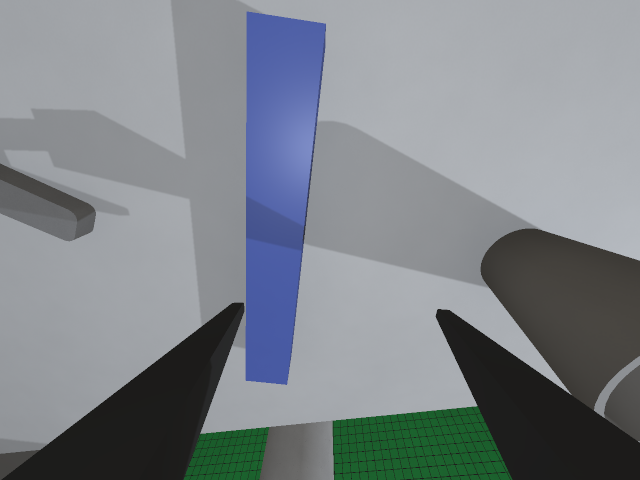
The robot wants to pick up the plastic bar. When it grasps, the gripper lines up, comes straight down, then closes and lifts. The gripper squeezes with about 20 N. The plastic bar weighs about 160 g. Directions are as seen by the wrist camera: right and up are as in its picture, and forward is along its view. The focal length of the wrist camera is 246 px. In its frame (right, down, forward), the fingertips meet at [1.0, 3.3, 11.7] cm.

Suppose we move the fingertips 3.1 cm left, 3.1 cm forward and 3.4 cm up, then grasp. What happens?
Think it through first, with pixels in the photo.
Open fingertips: [208, 235] and [360, 240]
Their height above the table: 1.3 cm
Way in: clear.
The fingers overlap it by 1.4 cm from their tips.
Width at the pads: 3.1 cm
Once gripped, the pads press on it about 5° from head-on.
Weight: about 160 g
Center of mass: [277, 246], 0.6 cm horizontally from the middle of where it's gripped
The pads can hold that.
Answer: It's held firmly, and lifts cleanly.
